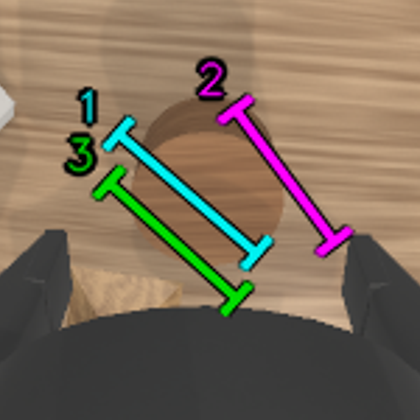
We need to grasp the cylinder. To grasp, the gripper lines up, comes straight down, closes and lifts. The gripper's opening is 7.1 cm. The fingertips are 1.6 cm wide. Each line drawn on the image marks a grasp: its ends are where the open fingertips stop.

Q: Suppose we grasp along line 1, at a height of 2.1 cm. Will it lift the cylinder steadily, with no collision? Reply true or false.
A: true
